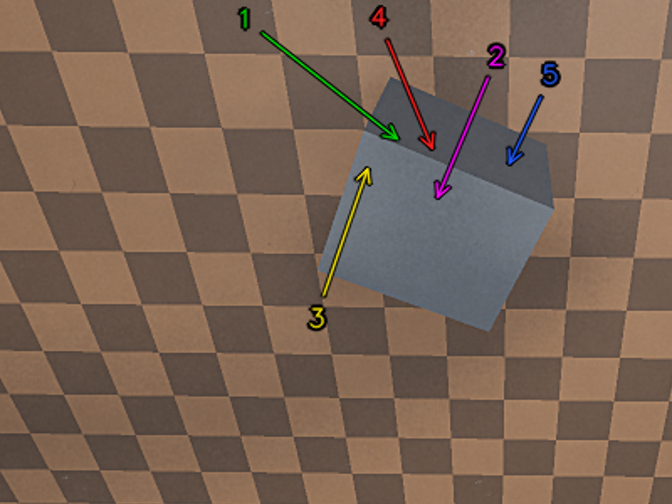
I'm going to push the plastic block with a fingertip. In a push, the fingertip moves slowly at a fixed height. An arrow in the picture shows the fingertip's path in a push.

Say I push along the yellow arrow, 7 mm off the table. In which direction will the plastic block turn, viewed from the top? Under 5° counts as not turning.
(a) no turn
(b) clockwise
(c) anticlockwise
b
